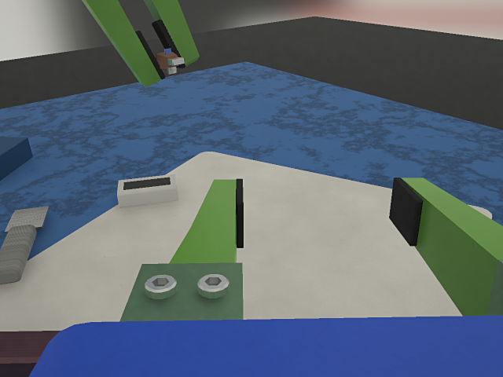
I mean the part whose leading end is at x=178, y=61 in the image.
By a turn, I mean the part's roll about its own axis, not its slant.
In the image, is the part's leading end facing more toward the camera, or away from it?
toward

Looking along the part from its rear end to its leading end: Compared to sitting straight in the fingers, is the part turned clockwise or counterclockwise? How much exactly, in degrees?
counterclockwise, 17°

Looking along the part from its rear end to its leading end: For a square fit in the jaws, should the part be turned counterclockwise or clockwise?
clockwise

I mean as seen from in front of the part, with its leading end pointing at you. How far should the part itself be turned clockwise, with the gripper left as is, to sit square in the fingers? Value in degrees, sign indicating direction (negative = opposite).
-17
